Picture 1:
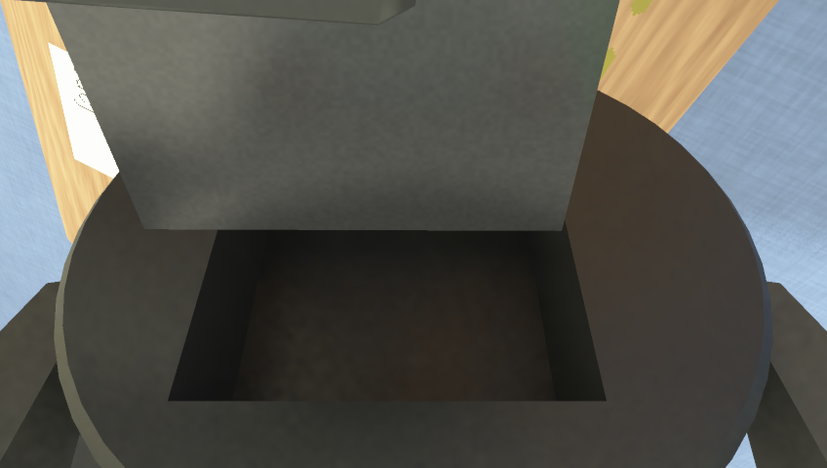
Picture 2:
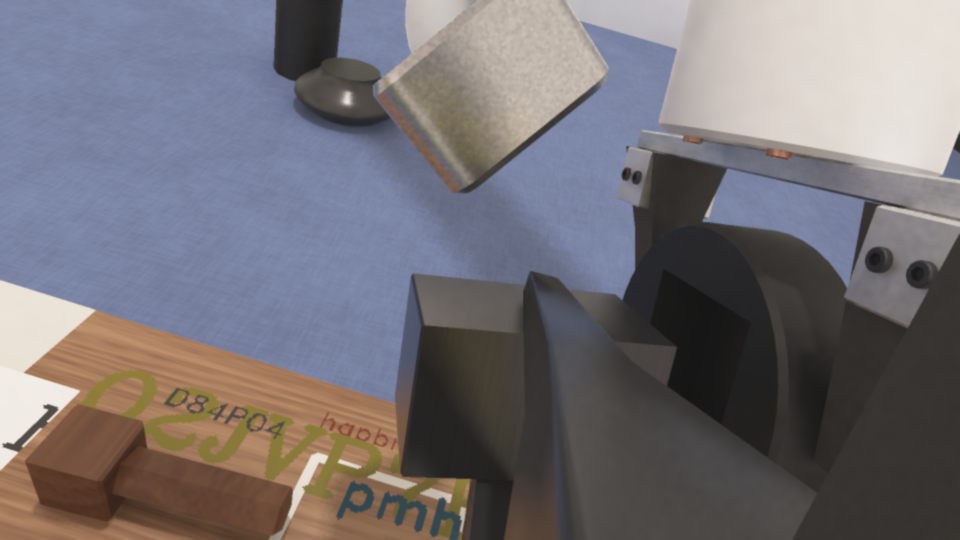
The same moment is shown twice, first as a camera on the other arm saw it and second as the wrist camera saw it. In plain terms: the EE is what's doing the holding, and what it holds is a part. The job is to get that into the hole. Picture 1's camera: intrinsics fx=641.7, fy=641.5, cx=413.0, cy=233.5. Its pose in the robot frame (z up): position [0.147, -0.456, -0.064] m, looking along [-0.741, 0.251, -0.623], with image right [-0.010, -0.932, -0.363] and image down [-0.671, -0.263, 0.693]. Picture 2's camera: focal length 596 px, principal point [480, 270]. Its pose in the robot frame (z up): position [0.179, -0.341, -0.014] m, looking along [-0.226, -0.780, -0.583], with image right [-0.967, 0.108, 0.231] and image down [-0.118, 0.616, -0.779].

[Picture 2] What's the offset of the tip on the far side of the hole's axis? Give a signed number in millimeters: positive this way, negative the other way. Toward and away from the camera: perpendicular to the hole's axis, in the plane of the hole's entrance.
-0.6
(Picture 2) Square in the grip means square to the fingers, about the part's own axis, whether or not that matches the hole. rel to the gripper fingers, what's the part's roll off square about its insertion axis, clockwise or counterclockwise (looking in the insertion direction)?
counterclockwise
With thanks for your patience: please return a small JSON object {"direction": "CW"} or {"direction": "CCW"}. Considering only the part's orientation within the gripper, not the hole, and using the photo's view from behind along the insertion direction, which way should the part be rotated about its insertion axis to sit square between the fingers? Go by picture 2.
{"direction": "CW"}
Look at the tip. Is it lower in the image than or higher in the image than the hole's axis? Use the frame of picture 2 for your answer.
lower
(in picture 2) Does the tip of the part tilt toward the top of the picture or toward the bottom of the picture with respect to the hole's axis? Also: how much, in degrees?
down, 0.5 degrees
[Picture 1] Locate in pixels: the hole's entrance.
[392, 241]
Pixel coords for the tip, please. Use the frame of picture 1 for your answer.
[364, 111]
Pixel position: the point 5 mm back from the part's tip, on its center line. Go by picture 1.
[361, 67]
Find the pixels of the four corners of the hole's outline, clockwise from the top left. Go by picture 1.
[246, 132], [544, 132], [606, 401], [167, 401]
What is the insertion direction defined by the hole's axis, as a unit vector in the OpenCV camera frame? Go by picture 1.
[0.00, 0.69, 0.72]
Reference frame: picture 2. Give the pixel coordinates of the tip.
[629, 382]
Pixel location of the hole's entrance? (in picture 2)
[681, 366]
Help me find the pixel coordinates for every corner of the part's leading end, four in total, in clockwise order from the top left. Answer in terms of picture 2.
[617, 297], [677, 348], [642, 480], [592, 407]
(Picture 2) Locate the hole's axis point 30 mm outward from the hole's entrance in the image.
[568, 358]
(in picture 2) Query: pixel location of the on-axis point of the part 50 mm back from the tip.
[424, 367]
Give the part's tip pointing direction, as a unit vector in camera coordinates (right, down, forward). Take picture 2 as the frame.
[0.97, 0.10, 0.21]
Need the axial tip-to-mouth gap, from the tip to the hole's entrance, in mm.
14.5 mm
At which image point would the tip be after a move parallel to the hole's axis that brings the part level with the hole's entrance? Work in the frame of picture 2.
[682, 385]
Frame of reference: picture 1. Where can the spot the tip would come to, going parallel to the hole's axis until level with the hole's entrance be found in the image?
[371, 215]
